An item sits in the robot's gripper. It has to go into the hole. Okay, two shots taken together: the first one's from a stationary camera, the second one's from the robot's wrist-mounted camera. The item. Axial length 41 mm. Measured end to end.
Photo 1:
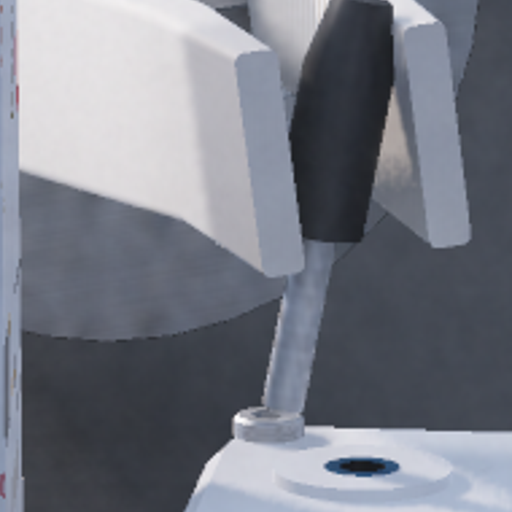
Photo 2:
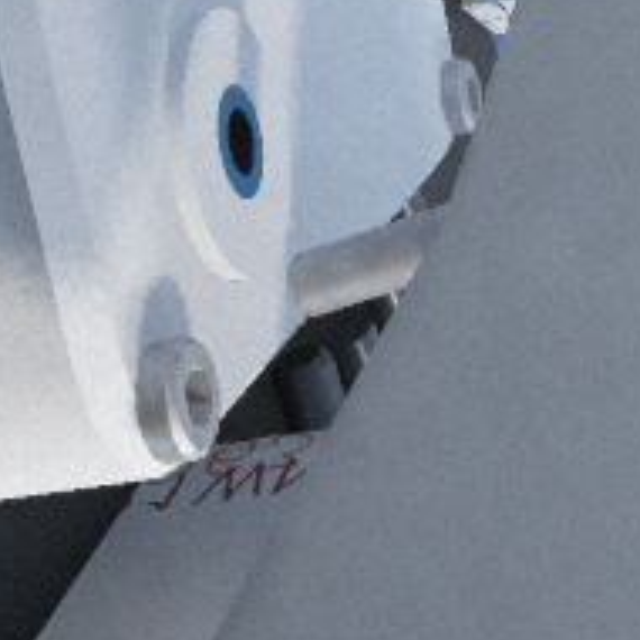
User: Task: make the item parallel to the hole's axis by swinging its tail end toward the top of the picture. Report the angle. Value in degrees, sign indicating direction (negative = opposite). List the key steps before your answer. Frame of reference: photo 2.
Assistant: Tip at (298, 287)
10 mm back along its center line: (448, 238)
If it were straight, that would be at (458, 264)
The difference has a component of 27.6 px toward the top of the picture
At about 16.62 px/mm, that's 27.6 / 16.62 = 1.7 mm
Its tail end leans asin(1.7 / 10) = 10° that way, so its tip points toward the bottom of the picture
So: -10
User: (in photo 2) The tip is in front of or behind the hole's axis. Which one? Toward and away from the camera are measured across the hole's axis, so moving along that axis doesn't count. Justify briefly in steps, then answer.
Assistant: Photo 2: tip at (298, 287), hole at (240, 141)
Photo 1: tip at (281, 412), hole at (362, 466)
Let g be the gap along the axis, d the offset away from photo 2's camera, and s the offset downward in photo 2
s ≈ 9.4 mm
In photo 2 it looks 2.1 mm out along the axis: 0.94 g + 0.35 d - 0.01 s = 2.1
In photo 1 it looks 5.1 mm out along the axis: 0.97 g - 0.23 d + 0.08 s = 5.1
Solving: g = 3.6 mm, d = -3.5 mm
So: in front
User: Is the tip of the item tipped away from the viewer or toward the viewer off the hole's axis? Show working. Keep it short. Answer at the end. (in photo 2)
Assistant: If it were straight, the item would be seen about 70° from end-on
It's seen about 65° from end-on
Its tail end leans 70 - 65 = 5° toward the viewer, so its tip points away from the viewer
So: away
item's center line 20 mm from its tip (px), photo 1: (321, 210)
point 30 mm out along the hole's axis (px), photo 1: (364, 155)
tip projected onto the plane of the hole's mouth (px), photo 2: (238, 295)
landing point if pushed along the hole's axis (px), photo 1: (281, 449)
